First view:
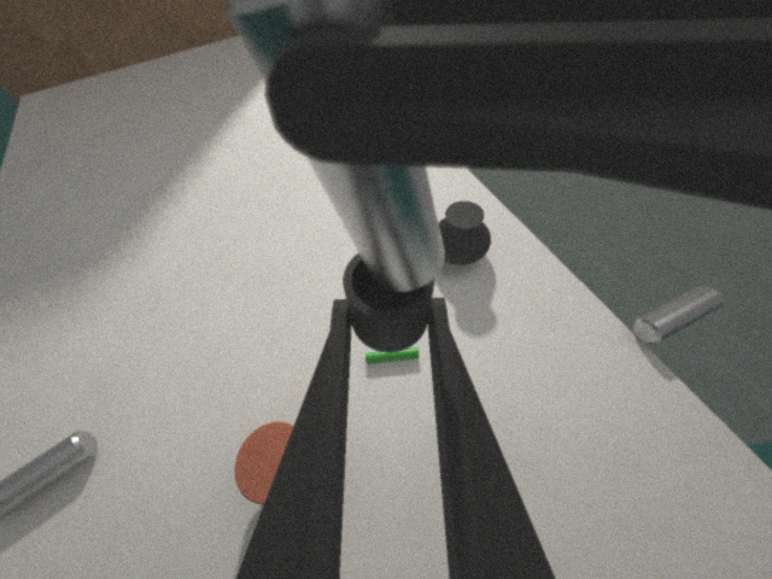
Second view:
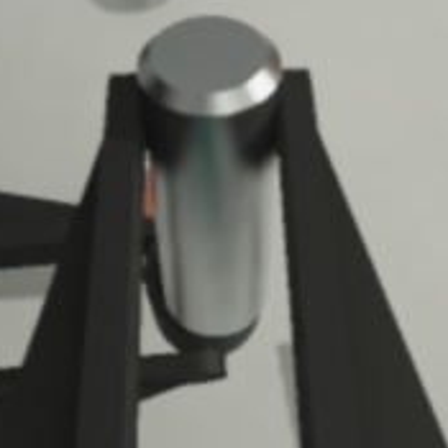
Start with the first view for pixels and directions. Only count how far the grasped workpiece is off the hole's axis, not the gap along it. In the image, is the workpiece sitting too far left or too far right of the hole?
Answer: Right
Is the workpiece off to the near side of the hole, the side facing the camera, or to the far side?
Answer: far
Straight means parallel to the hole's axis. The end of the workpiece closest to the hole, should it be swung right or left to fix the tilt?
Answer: It should be swung left.
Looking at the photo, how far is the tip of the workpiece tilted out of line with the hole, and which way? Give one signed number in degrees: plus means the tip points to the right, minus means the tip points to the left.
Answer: 15°
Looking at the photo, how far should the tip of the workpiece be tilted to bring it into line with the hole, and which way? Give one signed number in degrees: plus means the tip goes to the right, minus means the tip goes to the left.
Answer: -15°
